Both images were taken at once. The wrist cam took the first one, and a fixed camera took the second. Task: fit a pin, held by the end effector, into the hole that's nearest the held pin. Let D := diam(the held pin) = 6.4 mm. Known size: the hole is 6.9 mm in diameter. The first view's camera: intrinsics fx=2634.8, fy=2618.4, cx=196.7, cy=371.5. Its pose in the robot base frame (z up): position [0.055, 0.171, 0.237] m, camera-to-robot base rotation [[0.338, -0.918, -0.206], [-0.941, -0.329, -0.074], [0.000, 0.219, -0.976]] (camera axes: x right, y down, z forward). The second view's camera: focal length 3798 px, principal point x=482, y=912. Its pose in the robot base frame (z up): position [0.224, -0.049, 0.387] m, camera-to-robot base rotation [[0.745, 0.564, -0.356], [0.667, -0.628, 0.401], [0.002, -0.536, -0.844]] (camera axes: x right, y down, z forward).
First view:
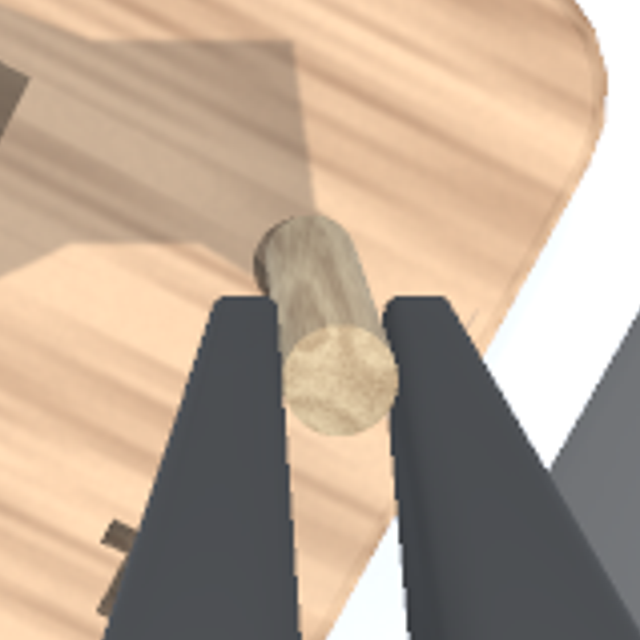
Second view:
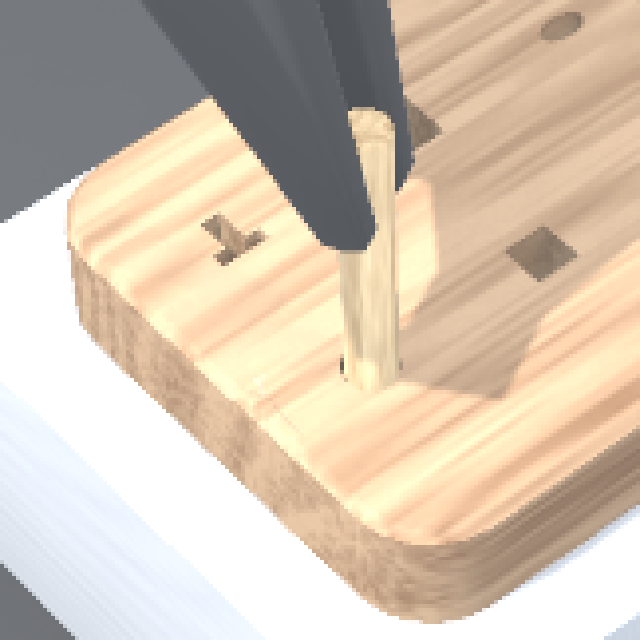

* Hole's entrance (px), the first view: x=302, y=265
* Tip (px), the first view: x=311, y=260
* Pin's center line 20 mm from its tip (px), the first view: x=325, y=317
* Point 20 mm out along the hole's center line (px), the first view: x=315, y=323
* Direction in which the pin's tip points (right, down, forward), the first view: [0.00, -0.22, 0.98]
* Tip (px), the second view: x=371, y=369
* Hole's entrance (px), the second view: x=370, y=365
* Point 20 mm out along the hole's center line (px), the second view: x=366, y=243
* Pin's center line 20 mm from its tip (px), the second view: x=367, y=247
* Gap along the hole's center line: 0.2 mm
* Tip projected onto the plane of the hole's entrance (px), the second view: x=371, y=370
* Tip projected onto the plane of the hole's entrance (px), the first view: x=311, y=259
